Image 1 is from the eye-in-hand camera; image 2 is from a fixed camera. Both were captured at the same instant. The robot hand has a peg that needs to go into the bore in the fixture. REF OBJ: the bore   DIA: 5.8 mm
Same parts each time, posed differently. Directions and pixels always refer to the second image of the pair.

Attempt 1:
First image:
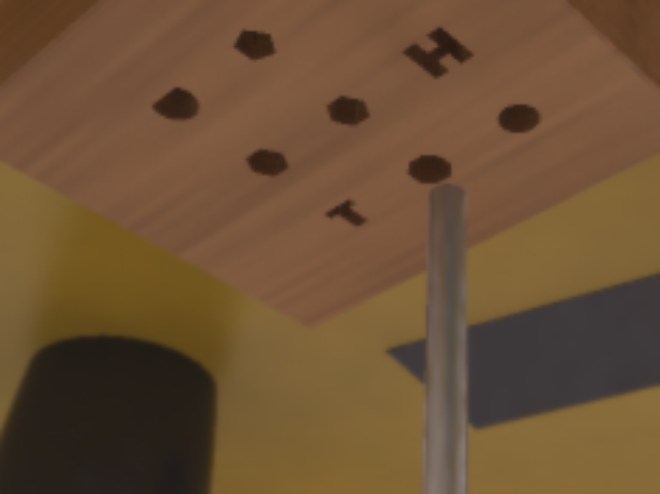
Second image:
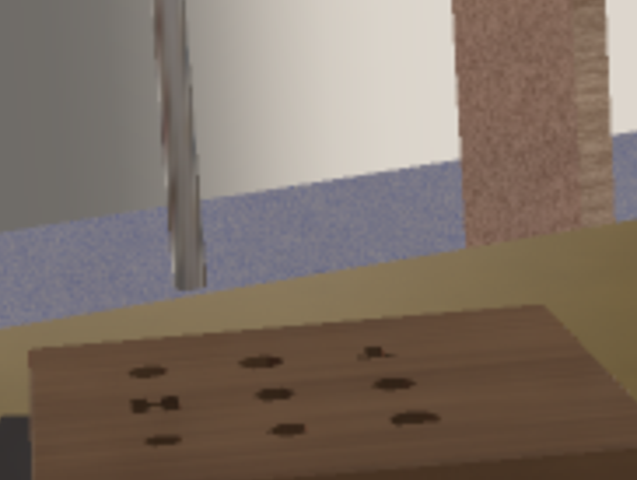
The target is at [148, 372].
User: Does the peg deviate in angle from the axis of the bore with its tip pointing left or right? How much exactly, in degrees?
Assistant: 0°
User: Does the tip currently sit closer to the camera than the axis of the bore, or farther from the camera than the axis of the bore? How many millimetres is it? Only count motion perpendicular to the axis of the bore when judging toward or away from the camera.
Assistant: closer, 6.6 mm
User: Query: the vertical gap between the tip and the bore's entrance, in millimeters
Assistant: 13.9 mm

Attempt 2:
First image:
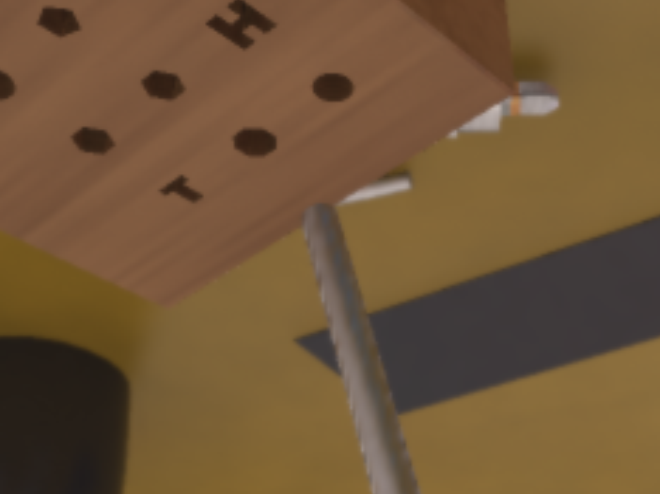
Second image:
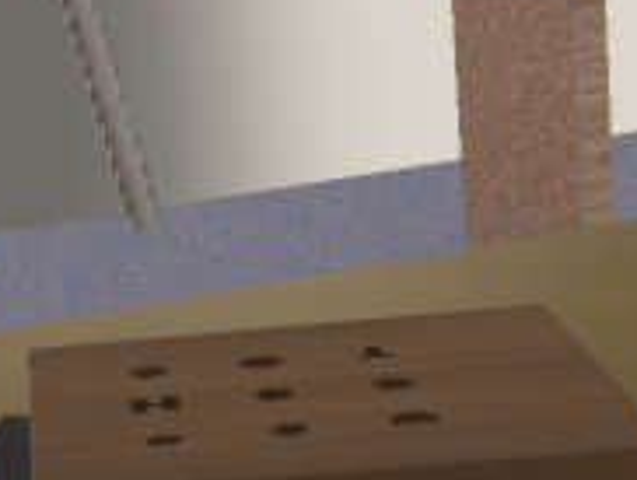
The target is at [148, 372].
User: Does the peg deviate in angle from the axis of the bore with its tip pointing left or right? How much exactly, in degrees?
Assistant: right, 12°
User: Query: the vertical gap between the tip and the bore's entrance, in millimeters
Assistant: 21.4 mm

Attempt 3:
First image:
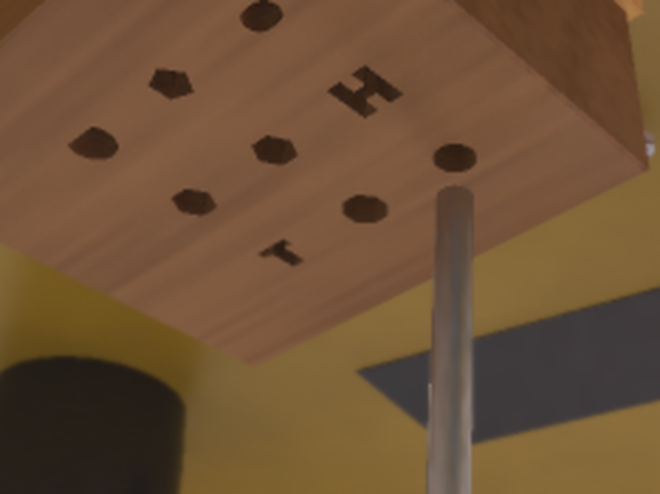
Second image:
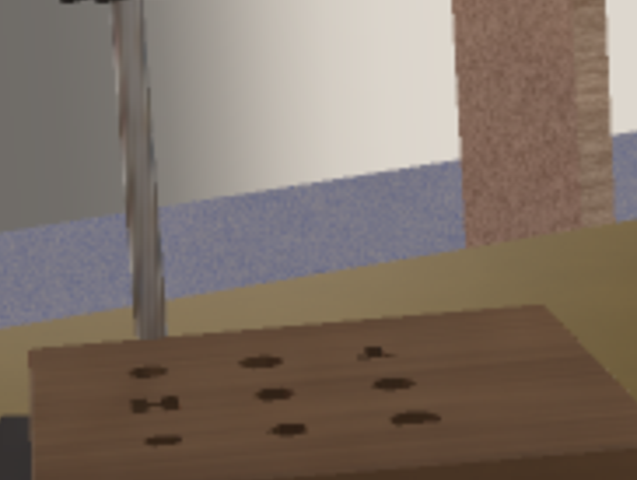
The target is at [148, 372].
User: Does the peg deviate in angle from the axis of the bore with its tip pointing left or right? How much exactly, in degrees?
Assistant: 0°
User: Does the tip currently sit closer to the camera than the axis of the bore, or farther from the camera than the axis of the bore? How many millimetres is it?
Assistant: farther, 1.2 mm
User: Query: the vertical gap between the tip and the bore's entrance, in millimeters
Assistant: 5.2 mm

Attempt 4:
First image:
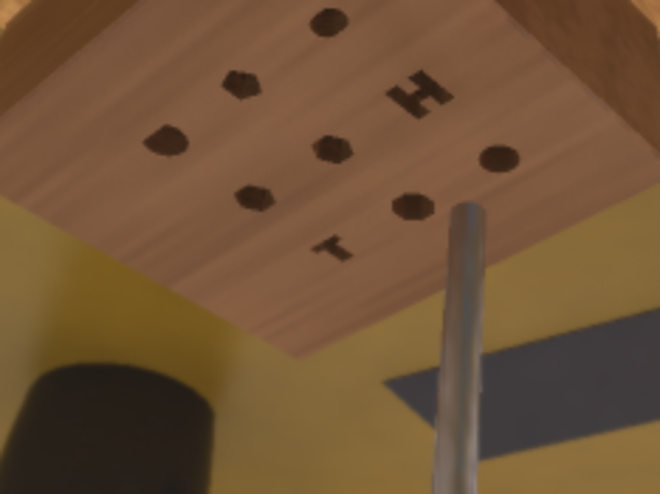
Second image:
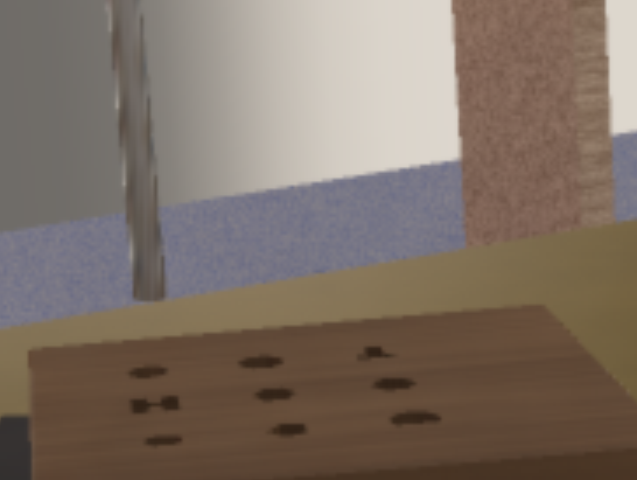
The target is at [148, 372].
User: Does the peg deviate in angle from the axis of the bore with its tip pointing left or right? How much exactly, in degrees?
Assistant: 0°
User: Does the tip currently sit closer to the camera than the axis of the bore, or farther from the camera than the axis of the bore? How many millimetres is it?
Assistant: closer, 5.2 mm
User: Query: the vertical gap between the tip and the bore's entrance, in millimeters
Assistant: 12.4 mm

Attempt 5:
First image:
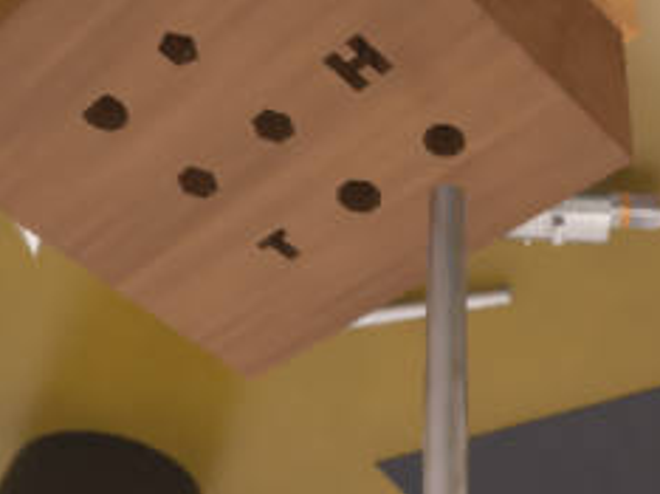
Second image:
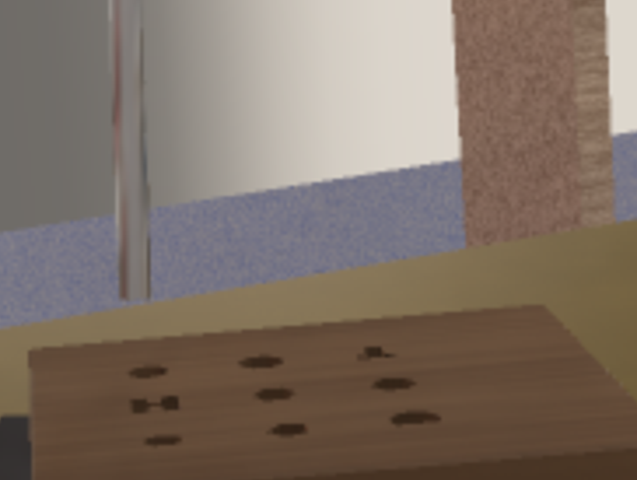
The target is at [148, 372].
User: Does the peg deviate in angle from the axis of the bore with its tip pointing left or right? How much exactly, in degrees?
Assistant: left, 3°
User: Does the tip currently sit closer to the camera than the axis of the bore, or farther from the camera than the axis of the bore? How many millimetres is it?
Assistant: farther, 0.8 mm
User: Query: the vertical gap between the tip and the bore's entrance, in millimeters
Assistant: 10.8 mm
